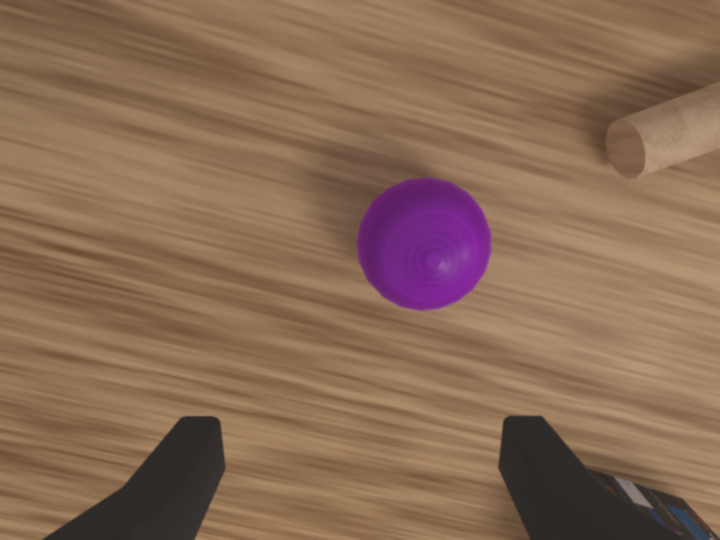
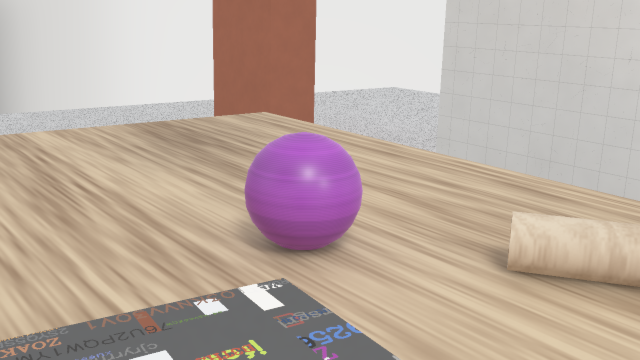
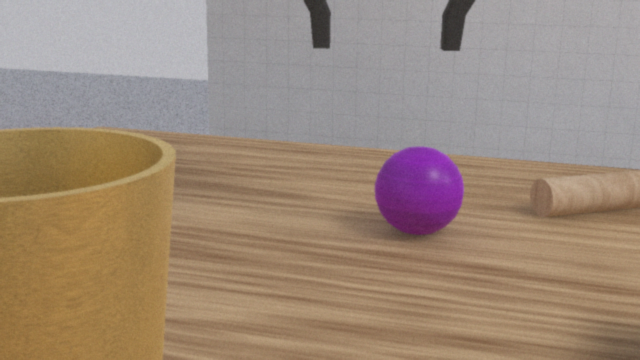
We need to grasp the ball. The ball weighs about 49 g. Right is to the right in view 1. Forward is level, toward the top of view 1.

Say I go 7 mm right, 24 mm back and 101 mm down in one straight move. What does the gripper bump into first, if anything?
Nothing
